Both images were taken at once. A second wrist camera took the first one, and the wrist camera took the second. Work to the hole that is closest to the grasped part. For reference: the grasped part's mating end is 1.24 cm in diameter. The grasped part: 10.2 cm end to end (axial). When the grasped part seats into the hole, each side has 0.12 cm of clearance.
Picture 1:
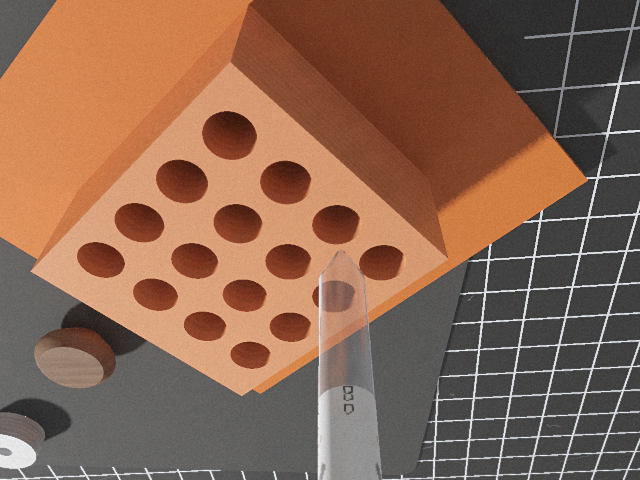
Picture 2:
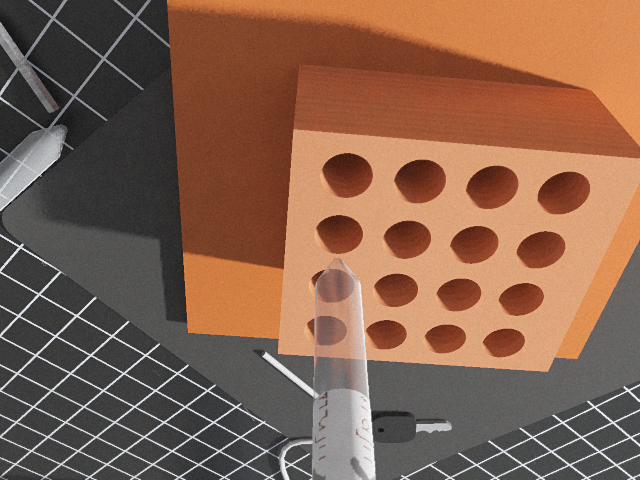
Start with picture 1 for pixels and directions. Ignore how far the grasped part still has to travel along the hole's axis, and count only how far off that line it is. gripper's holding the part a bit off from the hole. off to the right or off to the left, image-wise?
to the right
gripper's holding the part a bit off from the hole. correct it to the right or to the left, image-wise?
to the left
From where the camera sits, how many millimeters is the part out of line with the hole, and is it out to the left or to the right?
1.0 mm, to the right
